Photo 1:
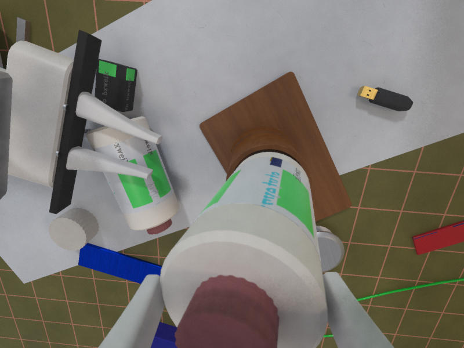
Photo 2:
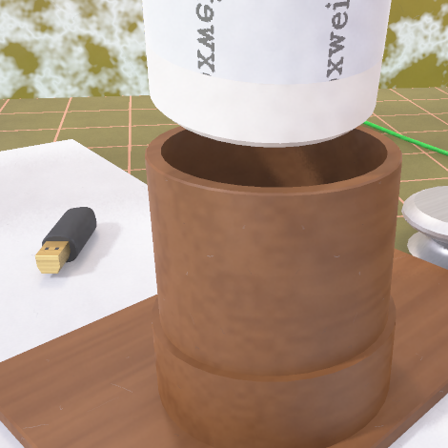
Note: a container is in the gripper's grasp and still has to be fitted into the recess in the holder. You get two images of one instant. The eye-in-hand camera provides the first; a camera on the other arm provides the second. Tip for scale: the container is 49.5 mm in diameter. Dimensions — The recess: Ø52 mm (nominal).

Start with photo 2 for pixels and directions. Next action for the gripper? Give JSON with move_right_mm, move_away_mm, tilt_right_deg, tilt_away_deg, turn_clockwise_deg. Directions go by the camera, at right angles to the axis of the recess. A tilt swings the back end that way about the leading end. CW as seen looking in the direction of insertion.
{"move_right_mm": 2.5, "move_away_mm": 0.6, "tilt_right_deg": -2, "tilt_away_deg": 11, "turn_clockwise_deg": 0}
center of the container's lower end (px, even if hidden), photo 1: (269, 188)
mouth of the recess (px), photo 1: (267, 185)
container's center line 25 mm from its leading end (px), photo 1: (264, 205)
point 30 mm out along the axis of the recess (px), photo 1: (272, 205)
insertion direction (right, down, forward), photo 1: [0.06, -0.33, 0.94]
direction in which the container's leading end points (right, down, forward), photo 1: [0.25, -0.32, 0.91]
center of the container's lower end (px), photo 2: (264, 98)
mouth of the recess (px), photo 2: (275, 146)
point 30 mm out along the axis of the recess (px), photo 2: (275, 11)
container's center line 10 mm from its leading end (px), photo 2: (266, 54)
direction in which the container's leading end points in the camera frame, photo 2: [-0.09, 0.81, 0.57]
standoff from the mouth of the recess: 11.4 mm
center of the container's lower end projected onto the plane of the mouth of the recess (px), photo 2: (265, 147)
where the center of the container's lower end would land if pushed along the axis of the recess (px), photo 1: (268, 182)
